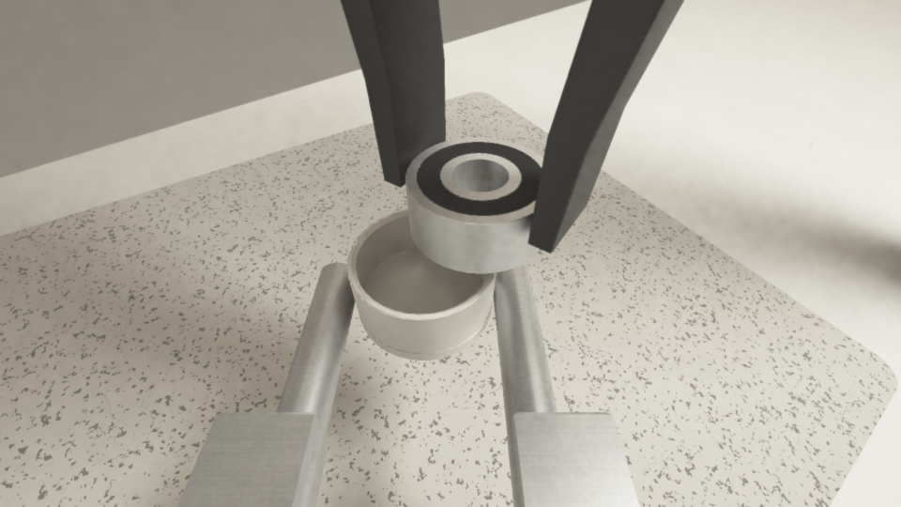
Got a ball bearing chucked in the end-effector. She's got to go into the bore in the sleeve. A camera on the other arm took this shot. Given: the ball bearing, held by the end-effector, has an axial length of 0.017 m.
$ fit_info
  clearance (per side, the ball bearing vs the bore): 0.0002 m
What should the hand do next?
Tilt the ball bearing's tail end 2 deg toward the camera, pivoting on its leading end. Move the ball bearing 17 mm left and 5 mm toward the camera. Then guide it straight in.
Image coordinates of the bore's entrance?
(422, 256)
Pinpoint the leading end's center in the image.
(477, 223)
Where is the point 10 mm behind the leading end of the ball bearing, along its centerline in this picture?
(479, 196)
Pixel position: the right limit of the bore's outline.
(489, 255)
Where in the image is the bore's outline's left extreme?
(355, 256)
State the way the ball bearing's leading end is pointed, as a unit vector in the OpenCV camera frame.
[0.00, 0.70, 0.71]
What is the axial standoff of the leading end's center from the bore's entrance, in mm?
9 mm
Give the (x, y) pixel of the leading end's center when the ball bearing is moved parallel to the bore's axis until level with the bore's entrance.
(476, 244)
